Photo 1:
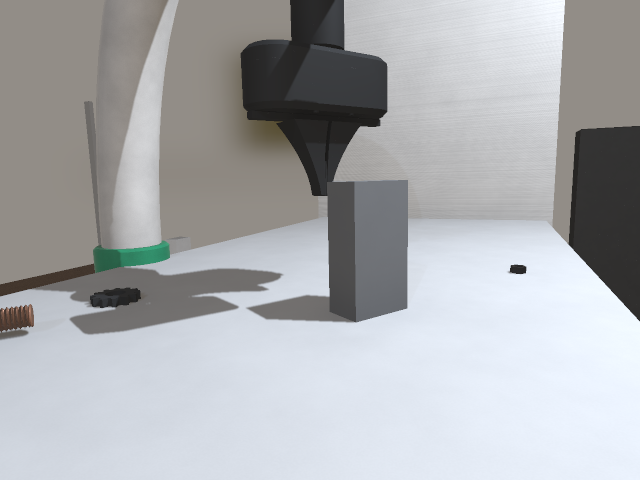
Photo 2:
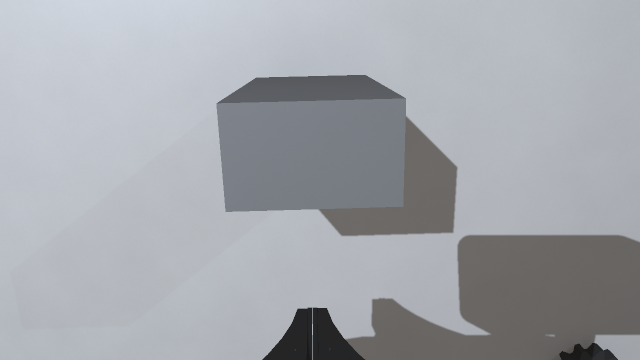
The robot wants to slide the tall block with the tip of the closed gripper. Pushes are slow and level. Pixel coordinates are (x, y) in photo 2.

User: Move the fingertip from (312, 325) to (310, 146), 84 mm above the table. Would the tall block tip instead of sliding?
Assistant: Yes
